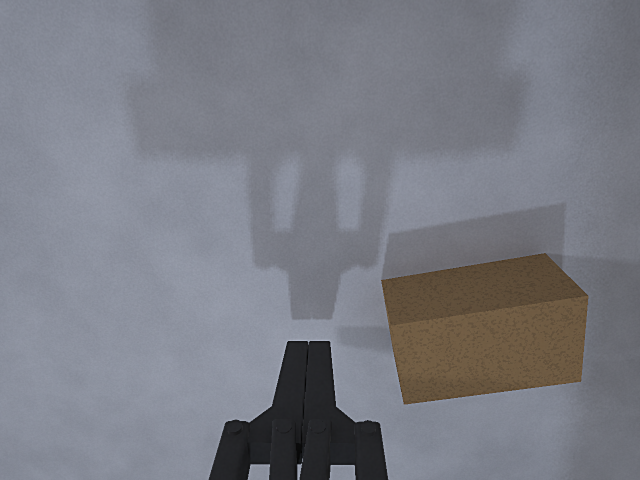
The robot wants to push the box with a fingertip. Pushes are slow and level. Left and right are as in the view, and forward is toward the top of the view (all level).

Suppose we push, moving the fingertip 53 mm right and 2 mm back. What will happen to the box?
It slides, and turns counterclockwise by about 15° (seen from above).

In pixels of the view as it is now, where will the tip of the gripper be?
(440, 355)

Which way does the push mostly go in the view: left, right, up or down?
right
